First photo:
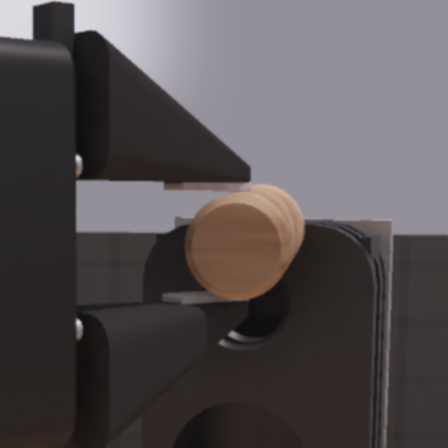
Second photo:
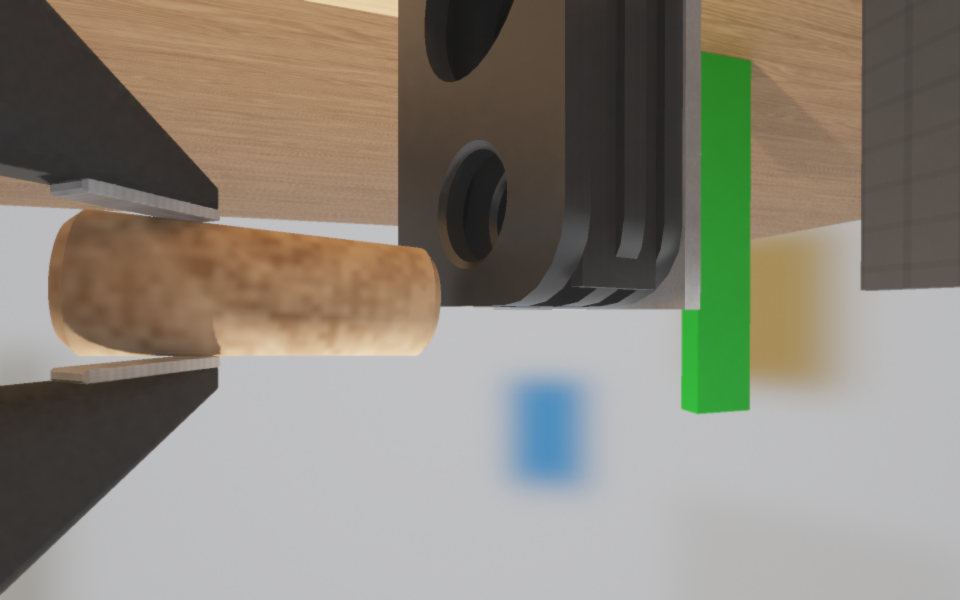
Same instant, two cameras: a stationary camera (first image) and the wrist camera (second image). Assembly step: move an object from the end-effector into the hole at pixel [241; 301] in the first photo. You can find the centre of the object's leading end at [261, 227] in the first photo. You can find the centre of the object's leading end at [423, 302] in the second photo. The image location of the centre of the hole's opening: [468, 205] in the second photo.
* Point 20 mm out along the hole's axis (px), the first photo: [225, 308]
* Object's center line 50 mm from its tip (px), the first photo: [241, 243]
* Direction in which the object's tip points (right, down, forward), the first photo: [0.15, -0.17, 0.97]
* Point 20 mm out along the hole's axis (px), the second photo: [385, 192]
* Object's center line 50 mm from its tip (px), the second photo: [159, 287]
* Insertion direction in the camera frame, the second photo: [0.82, 0.00, 0.57]
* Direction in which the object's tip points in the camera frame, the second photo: [0.88, 0.04, 0.47]
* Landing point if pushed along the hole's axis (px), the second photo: [452, 302]
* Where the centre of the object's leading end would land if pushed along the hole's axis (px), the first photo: [266, 226]

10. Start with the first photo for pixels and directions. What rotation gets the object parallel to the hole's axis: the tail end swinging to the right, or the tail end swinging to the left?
Left

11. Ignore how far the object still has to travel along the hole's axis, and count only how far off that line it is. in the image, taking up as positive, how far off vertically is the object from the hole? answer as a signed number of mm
+21.9 mm

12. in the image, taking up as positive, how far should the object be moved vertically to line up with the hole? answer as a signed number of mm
-21.9 mm

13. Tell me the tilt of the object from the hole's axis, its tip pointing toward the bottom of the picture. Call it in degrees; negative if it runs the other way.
-2.6

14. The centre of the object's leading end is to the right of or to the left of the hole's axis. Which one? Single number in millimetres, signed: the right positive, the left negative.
7.3

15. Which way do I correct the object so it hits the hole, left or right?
left
